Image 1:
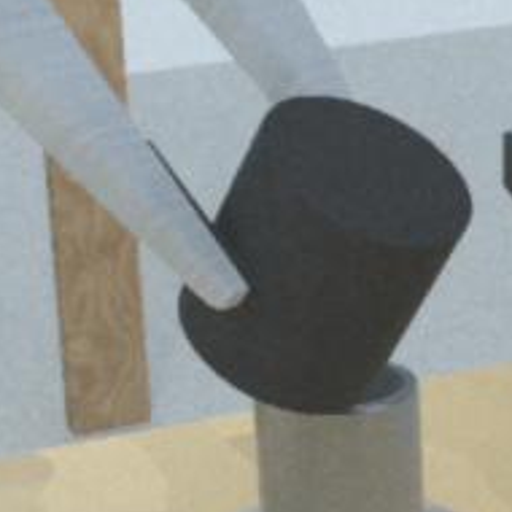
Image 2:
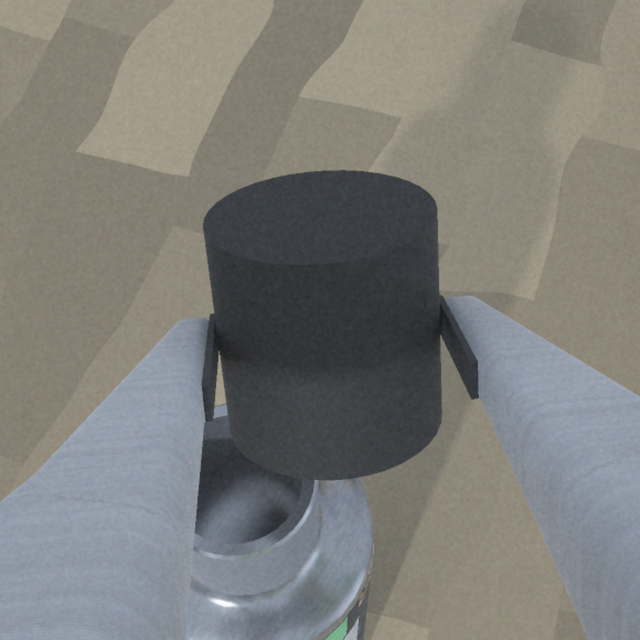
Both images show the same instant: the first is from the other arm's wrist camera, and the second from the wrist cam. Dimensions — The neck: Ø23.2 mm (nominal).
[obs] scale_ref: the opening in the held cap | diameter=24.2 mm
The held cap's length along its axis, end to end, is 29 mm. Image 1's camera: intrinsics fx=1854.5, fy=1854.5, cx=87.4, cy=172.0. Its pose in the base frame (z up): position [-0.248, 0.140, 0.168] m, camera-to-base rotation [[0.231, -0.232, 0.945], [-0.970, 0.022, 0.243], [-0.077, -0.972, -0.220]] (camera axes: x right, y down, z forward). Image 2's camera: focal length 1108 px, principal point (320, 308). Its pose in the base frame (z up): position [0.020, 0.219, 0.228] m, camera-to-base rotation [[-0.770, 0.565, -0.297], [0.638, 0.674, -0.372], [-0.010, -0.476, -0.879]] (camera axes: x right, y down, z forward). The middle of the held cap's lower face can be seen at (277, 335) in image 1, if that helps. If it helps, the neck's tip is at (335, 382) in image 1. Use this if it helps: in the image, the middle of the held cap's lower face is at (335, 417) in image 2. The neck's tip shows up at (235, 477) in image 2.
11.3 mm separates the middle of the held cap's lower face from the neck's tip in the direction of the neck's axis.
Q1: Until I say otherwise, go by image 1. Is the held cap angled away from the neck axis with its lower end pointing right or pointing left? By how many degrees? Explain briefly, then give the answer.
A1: Lower end at (277, 335)
20 mm back along its center line: (336, 223)
If it were straight, that would be at (268, 187)
The difference has a component of 66.3 px right
At about 7.94 px/mm, that's 66.3 / 7.94 = 8.4 mm
Its rear end leans asin(8.4 / 20) = 25° that way, so its lower end points left
Final answer: left, 25°

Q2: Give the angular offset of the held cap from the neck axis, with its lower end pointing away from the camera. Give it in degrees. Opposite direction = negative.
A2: 23

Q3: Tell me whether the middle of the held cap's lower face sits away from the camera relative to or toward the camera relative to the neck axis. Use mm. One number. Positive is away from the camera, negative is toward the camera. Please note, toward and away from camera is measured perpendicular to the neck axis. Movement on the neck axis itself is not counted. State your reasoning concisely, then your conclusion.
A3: Image 1: lower end at (277, 335), neck at (335, 382)
Image 2: lower end at (335, 417), neck at (235, 477)
Let g be the gap along the axis, d the offset away from image 1's camera, and s the offset to the right in image 1
s ≈ -7.4 mm
In image 1 it looks 6.3 mm out along the axis: 0.94 g + 0.34 d + 0.01 s = 6.3
In image 2 it looks 14.6 mm across the axis (right is positive): -0.84 d - 0.55 s = 14.6
Solving: g = 11.3 mm, d = -12.5 mm
Final answer: -12.5
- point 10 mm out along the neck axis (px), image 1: (331, 313)
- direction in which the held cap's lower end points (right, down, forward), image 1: [-0.32, 0.75, 0.58]
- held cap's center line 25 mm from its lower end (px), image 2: (322, 245)
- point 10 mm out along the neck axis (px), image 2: (229, 451)
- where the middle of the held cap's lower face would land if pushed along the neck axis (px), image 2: (335, 448)
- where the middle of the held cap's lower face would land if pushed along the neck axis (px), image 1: (281, 416)
